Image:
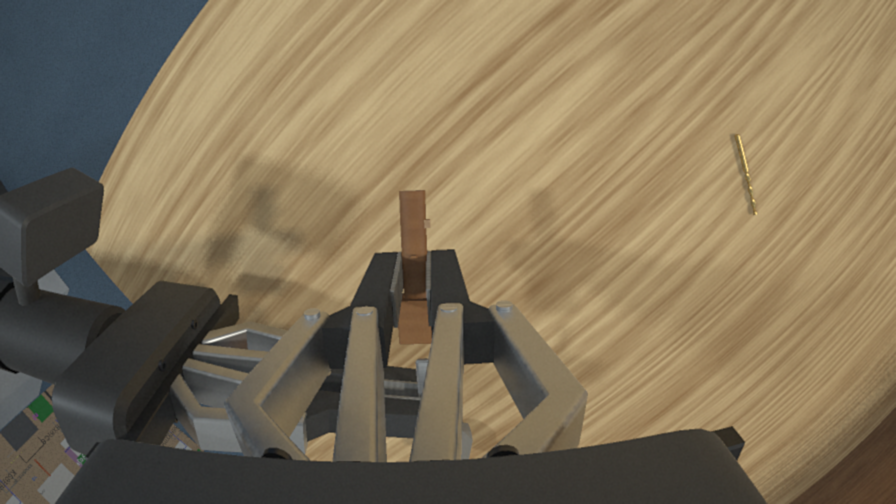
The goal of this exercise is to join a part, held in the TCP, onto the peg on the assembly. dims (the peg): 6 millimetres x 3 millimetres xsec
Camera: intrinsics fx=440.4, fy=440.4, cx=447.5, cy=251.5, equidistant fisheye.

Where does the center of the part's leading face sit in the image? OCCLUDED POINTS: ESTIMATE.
x=418, y=338
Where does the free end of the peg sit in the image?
x=422, y=359
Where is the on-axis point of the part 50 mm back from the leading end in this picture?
x=412, y=215
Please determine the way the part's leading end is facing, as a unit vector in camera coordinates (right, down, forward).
[0.03, 0.98, 0.19]
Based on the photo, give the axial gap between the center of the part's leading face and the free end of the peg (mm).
6.3 mm
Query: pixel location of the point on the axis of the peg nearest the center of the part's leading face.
x=421, y=346
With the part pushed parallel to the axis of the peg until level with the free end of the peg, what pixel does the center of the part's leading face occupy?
x=419, y=351
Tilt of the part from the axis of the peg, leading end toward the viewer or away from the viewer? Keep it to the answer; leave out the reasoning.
toward
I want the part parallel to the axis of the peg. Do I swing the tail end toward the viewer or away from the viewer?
toward
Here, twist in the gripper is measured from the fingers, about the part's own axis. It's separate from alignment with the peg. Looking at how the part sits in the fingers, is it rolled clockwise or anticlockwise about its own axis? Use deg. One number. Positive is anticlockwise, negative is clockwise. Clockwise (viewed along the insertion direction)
-1
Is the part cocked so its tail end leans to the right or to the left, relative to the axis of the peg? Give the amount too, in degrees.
right, 1 degree
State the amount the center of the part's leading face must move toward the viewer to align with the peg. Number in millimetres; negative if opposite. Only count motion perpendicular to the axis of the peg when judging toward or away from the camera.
5.9
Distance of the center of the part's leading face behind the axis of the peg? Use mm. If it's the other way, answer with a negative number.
5.9
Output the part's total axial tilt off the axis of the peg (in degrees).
10 degrees
